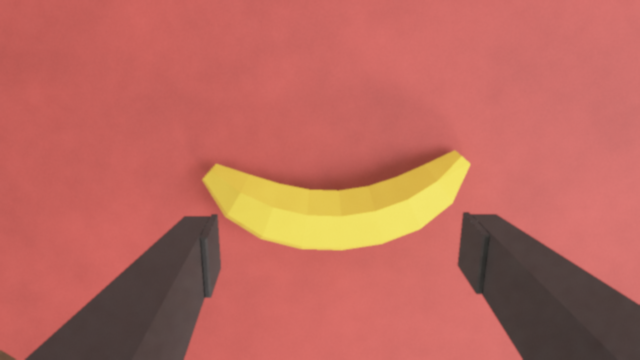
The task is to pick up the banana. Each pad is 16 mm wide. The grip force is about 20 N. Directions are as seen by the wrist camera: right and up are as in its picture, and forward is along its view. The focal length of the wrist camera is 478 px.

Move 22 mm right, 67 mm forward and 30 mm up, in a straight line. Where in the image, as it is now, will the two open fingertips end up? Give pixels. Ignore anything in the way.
[308, 145] and [464, 144]

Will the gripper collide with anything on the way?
No

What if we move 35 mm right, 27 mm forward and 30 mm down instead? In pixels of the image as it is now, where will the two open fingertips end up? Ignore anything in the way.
[346, 325] and [543, 322]

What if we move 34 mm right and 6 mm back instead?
[351, 244] and [599, 241]
